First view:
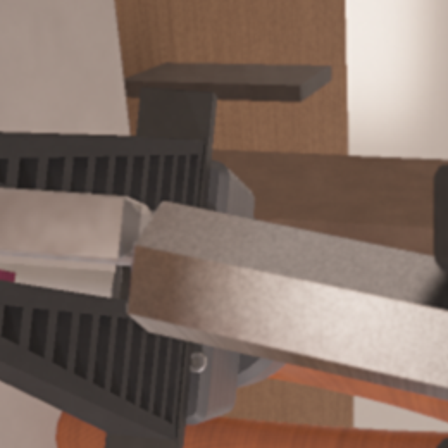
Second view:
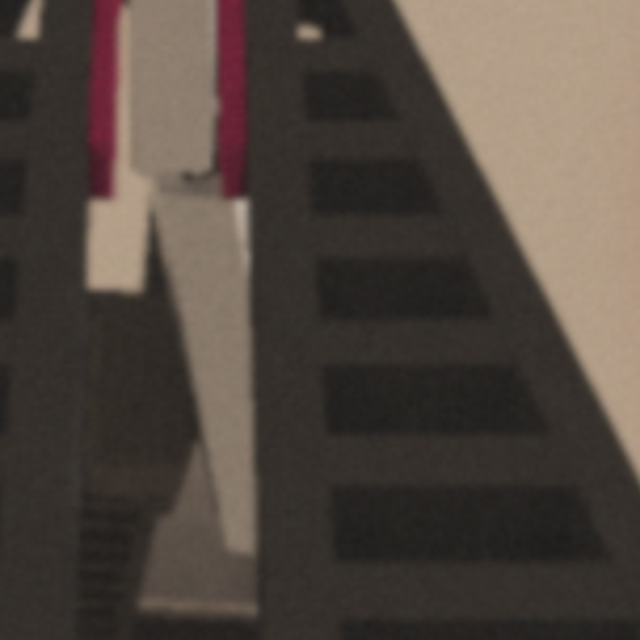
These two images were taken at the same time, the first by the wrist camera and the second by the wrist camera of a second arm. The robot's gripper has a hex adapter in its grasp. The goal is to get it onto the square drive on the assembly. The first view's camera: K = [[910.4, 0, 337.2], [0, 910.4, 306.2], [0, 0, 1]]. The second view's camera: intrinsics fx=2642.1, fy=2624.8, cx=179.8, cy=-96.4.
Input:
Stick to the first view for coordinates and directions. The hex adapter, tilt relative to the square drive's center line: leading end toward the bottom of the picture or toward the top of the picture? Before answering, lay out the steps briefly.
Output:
Leading end at (153, 267)
20 mm back along its center line: (356, 311)
If it were straight, that would be at (360, 283)
The difference has a component of 27.8 px toward the bottom of the picture
At about 10.87 px/mm, that's 27.8 / 10.87 = 2.6 mm
Its tail end leans asin(2.6 / 20) = 7° that way, so its leading end points toward the top of the picture
Answer: up

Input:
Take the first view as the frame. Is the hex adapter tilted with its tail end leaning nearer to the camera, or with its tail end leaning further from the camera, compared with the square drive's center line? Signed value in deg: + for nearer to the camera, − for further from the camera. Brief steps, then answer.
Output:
If it were straight, the hex adapter would be seen about 69° from end-on
It's seen about 69° from end-on
Its tail end leans 69 - 69 = 0°
Answer: 0

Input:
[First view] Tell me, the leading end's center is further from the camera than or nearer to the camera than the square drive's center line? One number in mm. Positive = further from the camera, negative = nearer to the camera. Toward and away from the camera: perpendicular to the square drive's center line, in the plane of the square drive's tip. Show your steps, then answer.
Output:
The first view: leading end at (153, 267), square drive at (146, 233)
The second view: leading end at (214, 144), square drive at (171, 155)
Let g be the gap along the axis, d the offset away from the first view's camera, and s the offset downward in the first view
s ≈ 3.2 mm
In the first view it looks 0.9 mm out along the axis: 0.93 g + 0.36 d - 0.01 s = 0.9
In the second view it looks -0.8 mm out along the axis: 0.7 g + 0.71 d + 0.06 s = -0.8
Solving: g = 2.5 mm, d = -3.9 mm
Answer: -3.9

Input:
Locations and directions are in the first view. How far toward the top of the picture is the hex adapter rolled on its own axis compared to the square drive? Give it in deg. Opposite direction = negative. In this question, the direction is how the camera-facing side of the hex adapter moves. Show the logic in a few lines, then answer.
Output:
Across its leading end, its midline runs from (135, 322) to (170, 213)
Matched to the square drive, that would run from (140, 324) to (166, 209)
So it's rolled about 13° toward the top of the picture
Answer: 13

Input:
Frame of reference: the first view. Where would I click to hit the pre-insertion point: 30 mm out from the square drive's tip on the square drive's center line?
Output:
(447, 256)

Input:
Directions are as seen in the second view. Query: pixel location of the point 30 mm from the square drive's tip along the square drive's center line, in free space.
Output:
(171, 396)

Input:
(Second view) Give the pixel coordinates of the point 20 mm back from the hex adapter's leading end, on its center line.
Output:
(242, 306)

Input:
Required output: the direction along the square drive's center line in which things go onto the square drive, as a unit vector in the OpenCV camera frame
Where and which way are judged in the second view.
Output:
[0.00, -0.77, -0.64]

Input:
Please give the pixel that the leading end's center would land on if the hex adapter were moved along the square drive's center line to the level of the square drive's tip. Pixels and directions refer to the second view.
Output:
(214, 123)

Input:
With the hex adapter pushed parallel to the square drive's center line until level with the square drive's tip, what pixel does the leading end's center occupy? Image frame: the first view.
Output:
(128, 265)
